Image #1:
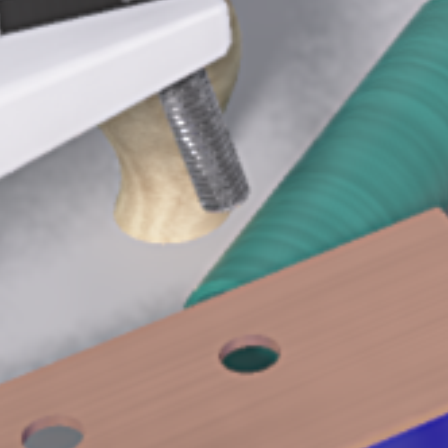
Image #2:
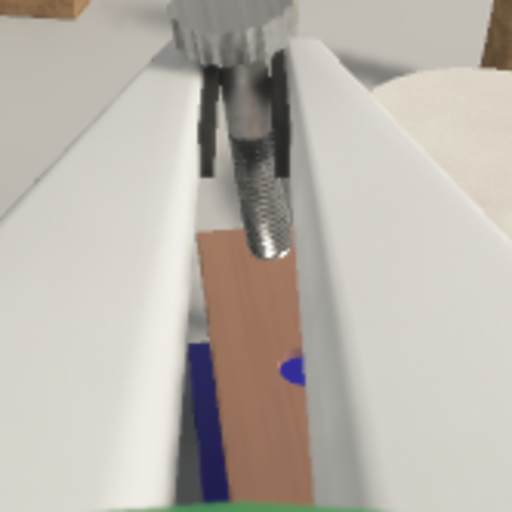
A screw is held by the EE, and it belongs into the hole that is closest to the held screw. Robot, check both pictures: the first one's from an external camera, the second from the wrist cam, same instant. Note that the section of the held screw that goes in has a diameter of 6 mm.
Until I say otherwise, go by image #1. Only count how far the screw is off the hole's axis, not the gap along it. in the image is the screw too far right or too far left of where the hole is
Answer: too far left

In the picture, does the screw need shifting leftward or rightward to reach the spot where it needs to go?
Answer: It needs shifting rightward.

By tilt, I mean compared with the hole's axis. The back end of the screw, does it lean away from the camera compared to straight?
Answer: Yes

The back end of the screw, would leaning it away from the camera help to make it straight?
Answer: No

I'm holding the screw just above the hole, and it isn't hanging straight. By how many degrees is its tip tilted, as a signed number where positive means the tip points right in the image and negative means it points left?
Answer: 12°

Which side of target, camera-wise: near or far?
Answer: Far.
